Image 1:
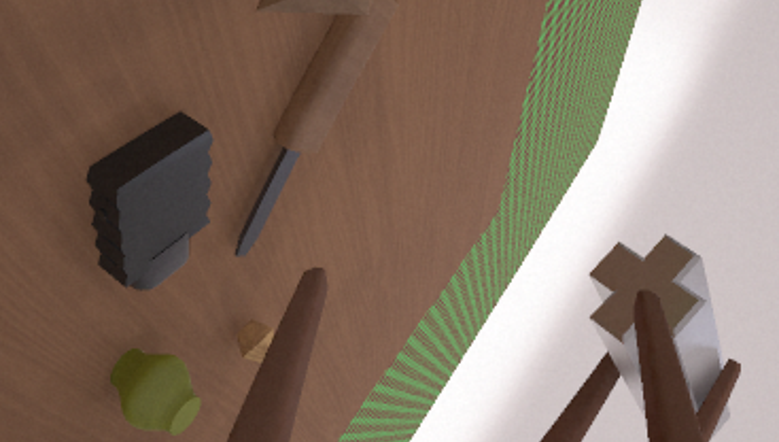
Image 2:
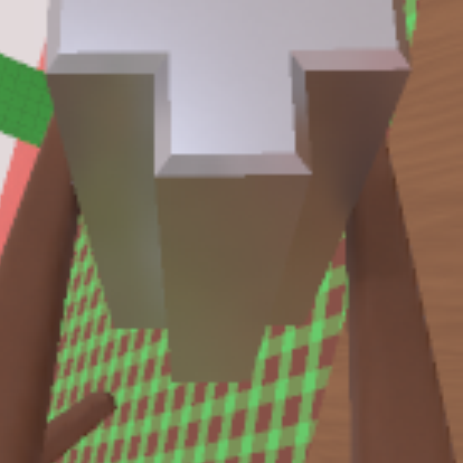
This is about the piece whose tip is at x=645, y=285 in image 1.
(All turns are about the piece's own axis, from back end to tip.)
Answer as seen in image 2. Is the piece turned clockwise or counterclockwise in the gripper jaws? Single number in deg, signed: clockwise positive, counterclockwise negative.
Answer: -5

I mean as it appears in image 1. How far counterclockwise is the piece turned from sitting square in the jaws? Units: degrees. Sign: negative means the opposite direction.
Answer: -5

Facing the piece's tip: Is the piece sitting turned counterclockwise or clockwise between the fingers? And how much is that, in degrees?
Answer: clockwise, 5°
